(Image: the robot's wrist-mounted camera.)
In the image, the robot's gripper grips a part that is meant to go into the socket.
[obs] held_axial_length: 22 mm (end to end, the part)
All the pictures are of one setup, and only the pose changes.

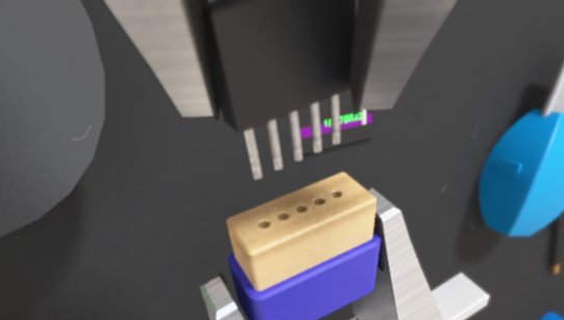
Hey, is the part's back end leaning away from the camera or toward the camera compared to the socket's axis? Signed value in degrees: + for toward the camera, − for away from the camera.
-2
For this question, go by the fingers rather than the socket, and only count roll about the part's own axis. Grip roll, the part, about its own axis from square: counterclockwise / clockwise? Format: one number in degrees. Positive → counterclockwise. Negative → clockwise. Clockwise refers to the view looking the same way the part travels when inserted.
30
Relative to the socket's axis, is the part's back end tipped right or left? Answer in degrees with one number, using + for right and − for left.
-3
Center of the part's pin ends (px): (298, 158)
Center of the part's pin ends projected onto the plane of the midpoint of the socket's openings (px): (301, 208)
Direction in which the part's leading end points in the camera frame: [0.15, 0.73, 0.67]
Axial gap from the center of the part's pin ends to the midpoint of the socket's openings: 10 mm

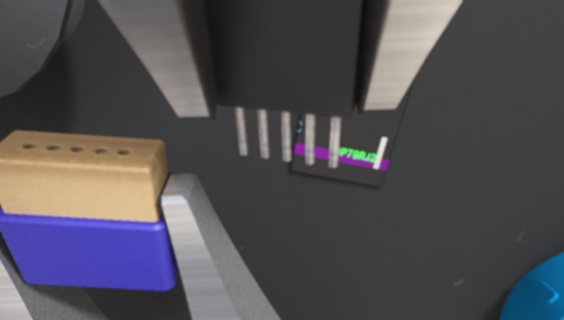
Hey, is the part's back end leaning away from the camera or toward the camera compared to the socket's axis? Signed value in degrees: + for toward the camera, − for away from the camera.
2
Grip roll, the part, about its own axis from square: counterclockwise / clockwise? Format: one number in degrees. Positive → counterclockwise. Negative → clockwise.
-18
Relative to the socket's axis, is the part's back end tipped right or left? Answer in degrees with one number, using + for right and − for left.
-7
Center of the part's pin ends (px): (287, 159)
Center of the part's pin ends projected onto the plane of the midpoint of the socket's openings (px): (286, 165)
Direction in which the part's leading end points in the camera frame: [0.05, 0.73, 0.68]
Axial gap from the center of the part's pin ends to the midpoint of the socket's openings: 1 mm

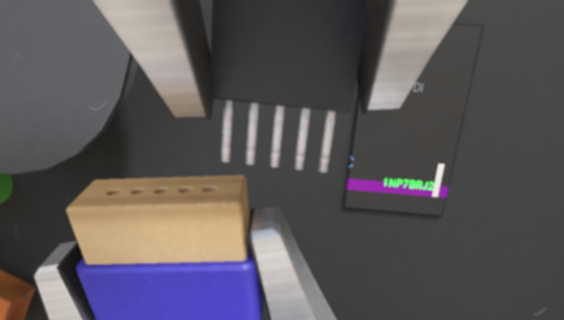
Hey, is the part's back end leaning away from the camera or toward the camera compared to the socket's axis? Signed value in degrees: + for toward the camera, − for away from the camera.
-9
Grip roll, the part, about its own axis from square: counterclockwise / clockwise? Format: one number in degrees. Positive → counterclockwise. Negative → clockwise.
0
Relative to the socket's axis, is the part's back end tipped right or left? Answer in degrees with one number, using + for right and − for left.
10
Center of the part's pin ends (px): (274, 166)
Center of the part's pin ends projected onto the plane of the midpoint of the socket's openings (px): (274, 181)
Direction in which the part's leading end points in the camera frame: [-0.10, 0.92, 0.38]
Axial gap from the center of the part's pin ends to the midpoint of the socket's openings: 2 mm

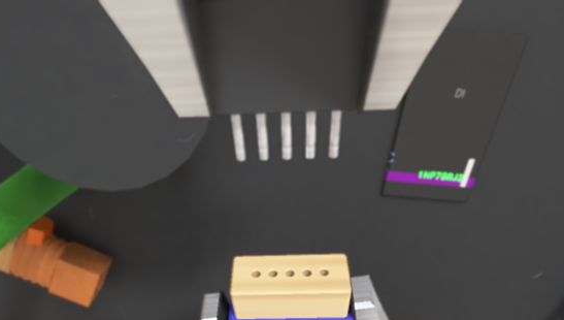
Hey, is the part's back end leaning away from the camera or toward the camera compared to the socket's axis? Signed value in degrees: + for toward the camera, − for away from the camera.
0
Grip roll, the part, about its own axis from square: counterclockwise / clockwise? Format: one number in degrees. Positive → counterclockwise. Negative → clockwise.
0
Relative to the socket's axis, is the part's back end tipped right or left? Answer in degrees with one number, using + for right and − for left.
0
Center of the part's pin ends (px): (287, 156)
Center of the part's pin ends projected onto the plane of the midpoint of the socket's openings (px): (289, 272)
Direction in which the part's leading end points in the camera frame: [0.05, 0.68, 0.74]
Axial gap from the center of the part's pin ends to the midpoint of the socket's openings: 28 mm

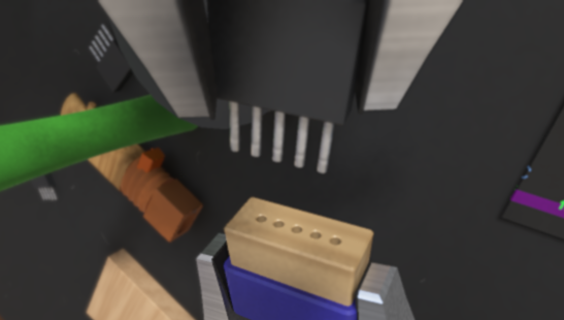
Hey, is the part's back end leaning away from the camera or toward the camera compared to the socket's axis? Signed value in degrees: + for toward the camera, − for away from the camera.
-2
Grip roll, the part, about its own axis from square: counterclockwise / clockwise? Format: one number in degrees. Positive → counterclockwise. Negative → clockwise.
-20
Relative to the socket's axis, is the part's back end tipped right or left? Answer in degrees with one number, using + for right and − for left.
6
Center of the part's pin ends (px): (277, 159)
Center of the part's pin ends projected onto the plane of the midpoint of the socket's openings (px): (281, 223)
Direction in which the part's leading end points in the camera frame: [-0.05, 0.73, 0.68]
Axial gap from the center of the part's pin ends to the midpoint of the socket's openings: 13 mm
